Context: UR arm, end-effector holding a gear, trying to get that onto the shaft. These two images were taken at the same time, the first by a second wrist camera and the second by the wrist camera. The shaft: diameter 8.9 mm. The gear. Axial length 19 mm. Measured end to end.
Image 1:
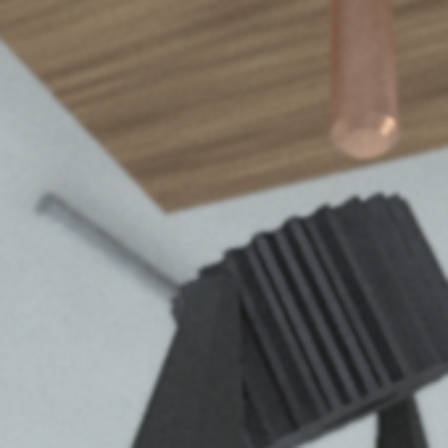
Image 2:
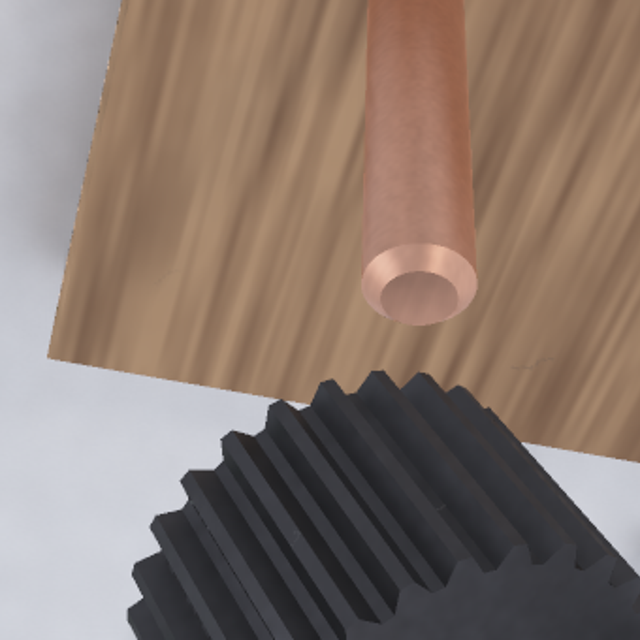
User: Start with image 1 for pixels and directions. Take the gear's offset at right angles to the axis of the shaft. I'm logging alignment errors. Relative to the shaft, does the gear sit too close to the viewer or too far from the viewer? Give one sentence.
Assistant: It sits too close to the viewer.
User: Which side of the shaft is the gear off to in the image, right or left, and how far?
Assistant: Left, 9.2 mm
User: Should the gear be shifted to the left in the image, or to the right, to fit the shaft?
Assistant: It should be shifted to the right.
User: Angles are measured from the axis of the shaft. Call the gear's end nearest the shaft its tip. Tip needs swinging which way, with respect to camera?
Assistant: Away from the camera.
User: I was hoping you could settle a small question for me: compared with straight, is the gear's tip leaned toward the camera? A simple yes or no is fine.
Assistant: Yes
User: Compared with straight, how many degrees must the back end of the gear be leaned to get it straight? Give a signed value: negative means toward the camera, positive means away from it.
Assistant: -16°
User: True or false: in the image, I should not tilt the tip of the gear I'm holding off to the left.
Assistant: True
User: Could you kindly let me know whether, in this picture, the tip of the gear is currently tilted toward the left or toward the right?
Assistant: The tip is tilted toward the left.
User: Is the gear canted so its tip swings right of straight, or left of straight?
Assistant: Left
